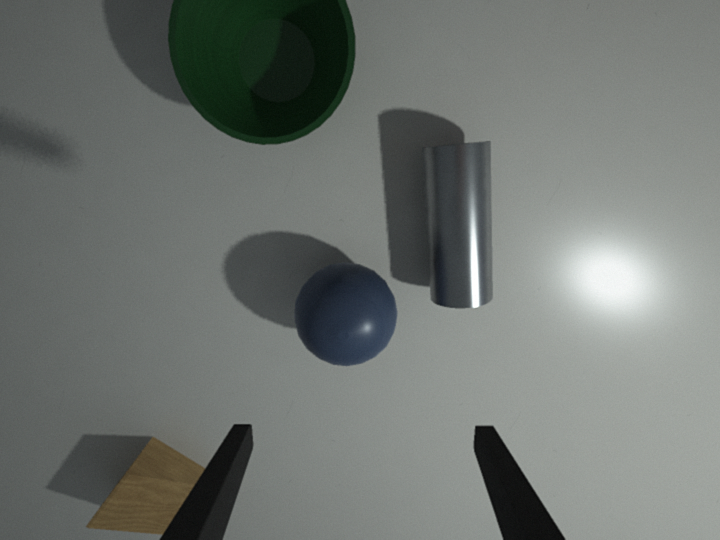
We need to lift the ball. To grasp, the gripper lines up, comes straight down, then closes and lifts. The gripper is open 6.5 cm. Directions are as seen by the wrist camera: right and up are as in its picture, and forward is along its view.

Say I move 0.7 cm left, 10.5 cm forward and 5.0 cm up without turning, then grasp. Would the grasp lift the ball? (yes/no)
no
